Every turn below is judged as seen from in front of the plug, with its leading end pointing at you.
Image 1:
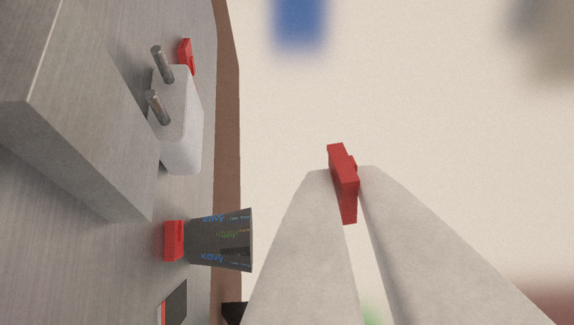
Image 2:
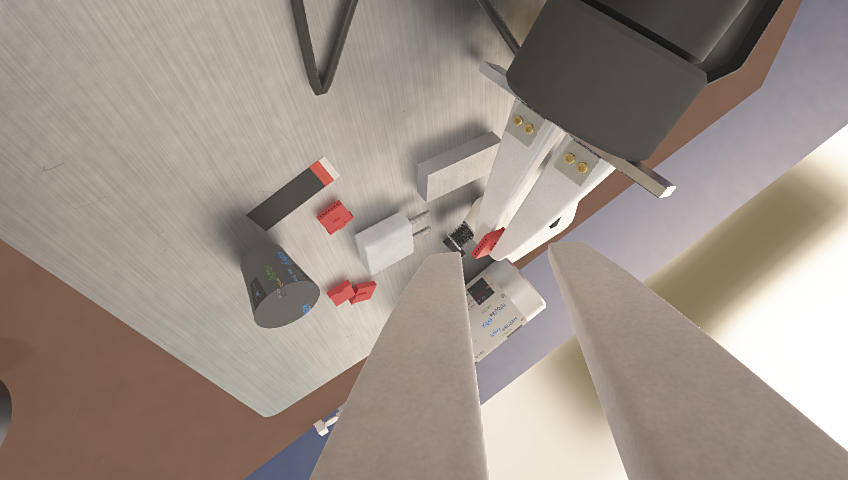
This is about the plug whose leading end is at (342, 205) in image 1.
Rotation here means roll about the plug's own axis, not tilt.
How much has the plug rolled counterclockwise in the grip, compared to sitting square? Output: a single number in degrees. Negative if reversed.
-6
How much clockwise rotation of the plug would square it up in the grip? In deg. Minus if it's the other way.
-6
